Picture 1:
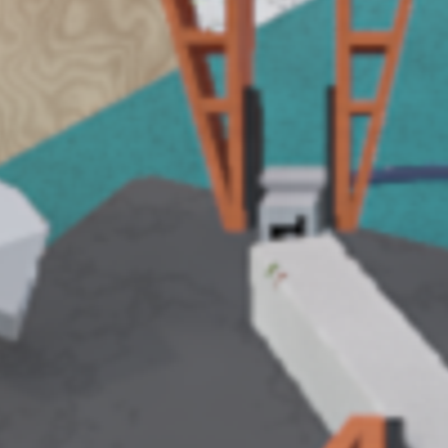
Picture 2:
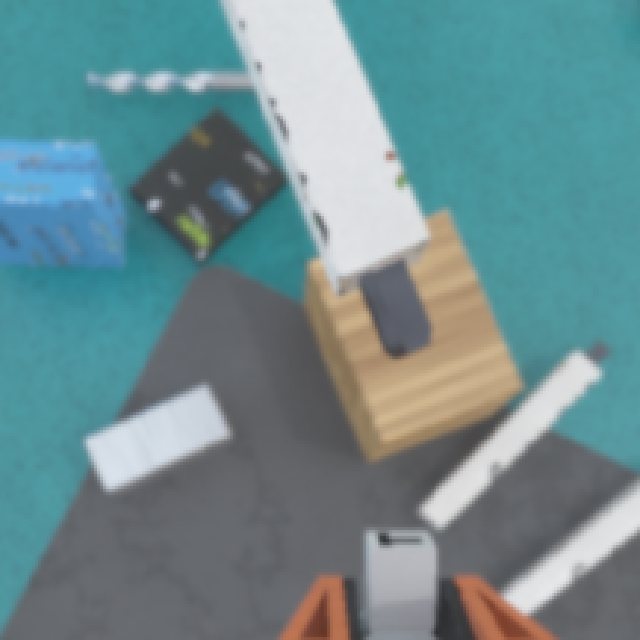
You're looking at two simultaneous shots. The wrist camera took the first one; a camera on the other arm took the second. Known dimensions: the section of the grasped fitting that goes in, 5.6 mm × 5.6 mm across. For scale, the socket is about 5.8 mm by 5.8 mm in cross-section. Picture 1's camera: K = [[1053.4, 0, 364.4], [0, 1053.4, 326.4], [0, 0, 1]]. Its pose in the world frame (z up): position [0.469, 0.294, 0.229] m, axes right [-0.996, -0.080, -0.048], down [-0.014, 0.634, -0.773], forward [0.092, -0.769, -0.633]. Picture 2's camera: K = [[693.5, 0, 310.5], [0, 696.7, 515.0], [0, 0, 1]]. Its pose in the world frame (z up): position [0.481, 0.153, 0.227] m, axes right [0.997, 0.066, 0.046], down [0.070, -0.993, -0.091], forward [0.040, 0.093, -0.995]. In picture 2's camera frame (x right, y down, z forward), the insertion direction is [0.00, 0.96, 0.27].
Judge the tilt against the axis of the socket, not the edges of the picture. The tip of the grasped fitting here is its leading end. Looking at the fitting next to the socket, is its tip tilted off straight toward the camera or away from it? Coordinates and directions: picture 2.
Its tip is tilted off toward the camera.

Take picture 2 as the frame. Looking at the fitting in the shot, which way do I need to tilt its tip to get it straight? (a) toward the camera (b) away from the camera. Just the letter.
b

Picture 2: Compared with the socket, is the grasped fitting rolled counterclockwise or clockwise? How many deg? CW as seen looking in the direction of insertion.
Unclear from this view: probably between 18 degrees clockwise and 11 degrees counterclockwise. I'd look again from closer, or from another side.

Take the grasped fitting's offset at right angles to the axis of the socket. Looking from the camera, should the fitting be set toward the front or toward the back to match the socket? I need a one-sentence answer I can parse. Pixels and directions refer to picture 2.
It should be set toward the back.

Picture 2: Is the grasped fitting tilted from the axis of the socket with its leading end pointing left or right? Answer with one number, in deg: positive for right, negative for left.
24
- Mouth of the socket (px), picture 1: (287, 232)
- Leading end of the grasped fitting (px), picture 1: (269, 250)
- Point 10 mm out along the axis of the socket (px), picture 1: (281, 248)
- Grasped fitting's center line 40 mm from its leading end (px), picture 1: (387, 399)
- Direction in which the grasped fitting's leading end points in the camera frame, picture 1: [-0.38, -0.44, 0.81]
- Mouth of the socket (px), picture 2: (399, 540)
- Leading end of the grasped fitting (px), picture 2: (413, 351)
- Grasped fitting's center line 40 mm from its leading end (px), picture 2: (278, 15)
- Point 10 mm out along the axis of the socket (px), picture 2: (402, 464)
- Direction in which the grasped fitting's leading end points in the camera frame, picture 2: [0.39, 0.92, 0.09]
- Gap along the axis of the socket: 24.0 mm
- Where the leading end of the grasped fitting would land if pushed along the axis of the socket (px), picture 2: (405, 548)
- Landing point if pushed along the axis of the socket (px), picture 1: (284, 211)

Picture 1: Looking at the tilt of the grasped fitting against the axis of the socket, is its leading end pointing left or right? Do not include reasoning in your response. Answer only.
Left

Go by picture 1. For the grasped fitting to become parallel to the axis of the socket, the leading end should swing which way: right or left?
Right
